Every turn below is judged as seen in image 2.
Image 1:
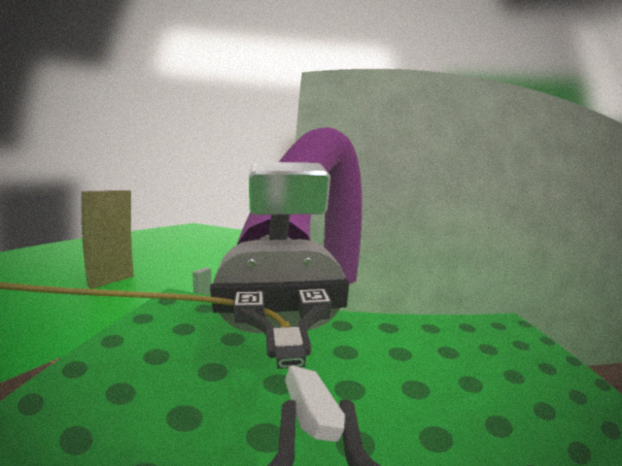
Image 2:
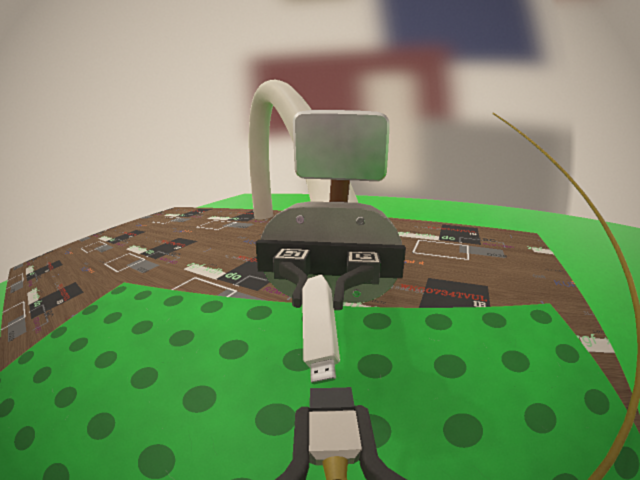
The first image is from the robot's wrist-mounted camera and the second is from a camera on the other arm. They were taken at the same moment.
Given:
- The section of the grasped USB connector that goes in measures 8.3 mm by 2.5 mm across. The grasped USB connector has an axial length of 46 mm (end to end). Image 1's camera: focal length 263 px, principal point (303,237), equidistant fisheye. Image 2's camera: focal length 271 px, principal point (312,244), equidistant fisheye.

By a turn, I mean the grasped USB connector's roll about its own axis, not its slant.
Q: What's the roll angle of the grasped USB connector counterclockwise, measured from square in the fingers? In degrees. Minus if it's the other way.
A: 18.7

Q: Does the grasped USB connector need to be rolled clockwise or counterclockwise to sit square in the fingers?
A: clockwise
